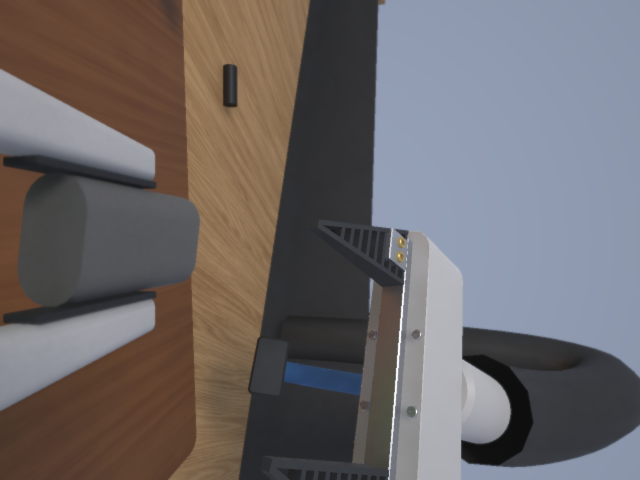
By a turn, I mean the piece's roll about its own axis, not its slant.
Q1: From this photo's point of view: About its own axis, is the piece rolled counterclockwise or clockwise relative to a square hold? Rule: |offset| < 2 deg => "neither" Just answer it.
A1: Clockwise
